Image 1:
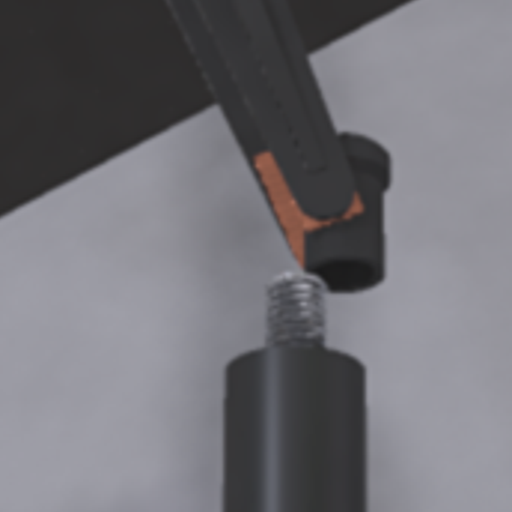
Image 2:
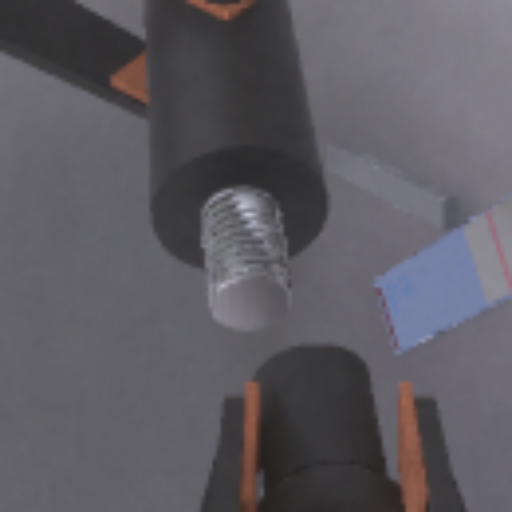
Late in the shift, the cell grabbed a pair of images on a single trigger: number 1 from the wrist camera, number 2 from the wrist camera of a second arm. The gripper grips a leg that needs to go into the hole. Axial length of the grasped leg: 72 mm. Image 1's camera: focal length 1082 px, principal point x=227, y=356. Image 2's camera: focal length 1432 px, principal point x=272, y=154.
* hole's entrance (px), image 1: x=344, y=275
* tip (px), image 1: x=295, y=285
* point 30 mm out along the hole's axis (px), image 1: x=347, y=445
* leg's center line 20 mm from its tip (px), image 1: x=295, y=402
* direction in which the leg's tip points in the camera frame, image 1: [0.03, -0.92, 0.39]
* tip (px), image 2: x=251, y=304
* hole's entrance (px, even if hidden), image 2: x=310, y=382
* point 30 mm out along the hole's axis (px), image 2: x=284, y=204
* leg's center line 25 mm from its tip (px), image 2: x=234, y=158
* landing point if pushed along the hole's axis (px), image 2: x=255, y=339
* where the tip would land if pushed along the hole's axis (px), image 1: x=295, y=256

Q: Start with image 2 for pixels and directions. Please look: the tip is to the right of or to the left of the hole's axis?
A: left

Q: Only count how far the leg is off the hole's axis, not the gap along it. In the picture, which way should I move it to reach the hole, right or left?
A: right

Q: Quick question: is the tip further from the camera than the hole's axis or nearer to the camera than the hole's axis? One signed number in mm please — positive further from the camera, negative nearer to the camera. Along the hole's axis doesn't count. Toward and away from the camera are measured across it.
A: -9.0

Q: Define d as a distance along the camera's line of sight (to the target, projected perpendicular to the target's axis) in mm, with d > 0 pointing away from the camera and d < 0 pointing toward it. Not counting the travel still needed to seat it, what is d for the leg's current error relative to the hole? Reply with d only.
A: -9.0

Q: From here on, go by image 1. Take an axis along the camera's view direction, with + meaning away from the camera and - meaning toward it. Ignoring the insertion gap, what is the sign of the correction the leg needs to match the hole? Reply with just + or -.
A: +

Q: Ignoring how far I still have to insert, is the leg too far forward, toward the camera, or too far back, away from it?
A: It's too far forward.
